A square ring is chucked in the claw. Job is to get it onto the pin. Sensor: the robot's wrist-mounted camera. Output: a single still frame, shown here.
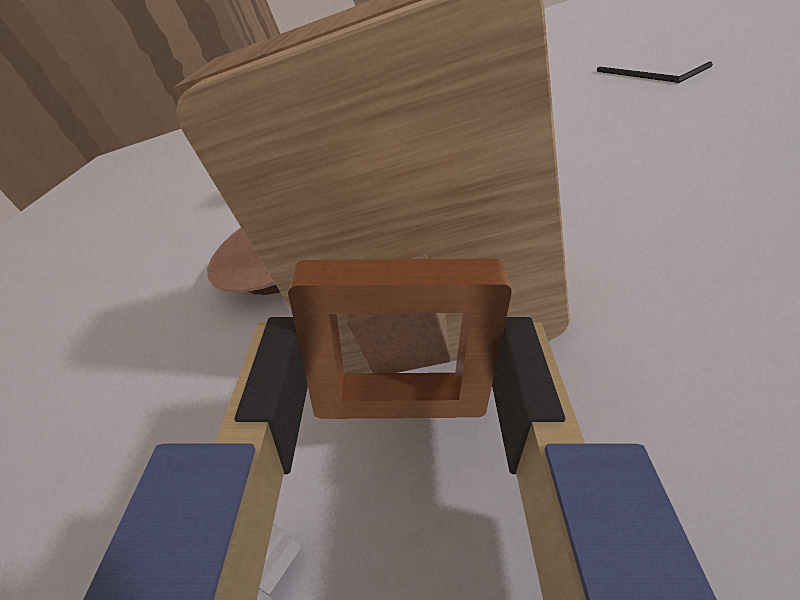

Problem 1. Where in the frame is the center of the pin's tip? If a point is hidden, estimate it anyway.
(400, 343)
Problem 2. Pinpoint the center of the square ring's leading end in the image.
(399, 333)
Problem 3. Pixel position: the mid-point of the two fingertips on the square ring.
(399, 347)
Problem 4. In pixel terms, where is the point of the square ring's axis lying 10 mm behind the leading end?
(400, 358)
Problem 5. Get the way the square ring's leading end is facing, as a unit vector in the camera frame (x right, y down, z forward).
[-0.01, -0.65, 0.76]
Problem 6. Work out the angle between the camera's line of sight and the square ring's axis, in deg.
45 degrees
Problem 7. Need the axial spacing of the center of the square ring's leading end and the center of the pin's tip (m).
0.0021 m
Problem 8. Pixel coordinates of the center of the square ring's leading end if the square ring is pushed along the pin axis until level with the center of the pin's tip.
(399, 328)
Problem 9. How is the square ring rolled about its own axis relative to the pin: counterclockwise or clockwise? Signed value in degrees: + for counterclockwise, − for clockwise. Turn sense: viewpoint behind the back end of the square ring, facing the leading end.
-17
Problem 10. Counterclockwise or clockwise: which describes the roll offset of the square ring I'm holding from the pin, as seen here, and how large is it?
Clockwise, 17°.
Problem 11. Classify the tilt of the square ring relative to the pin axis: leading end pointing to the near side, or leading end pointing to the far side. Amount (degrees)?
near side, 1 degree
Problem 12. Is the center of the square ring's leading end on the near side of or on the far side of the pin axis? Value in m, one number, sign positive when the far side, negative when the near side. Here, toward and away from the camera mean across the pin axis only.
-0.0062
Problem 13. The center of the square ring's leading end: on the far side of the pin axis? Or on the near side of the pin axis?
near side
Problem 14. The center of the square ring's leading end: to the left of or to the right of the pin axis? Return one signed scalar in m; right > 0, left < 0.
-0.0003
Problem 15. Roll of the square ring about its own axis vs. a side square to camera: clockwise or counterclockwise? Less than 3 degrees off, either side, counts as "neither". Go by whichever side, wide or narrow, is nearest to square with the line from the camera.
neither
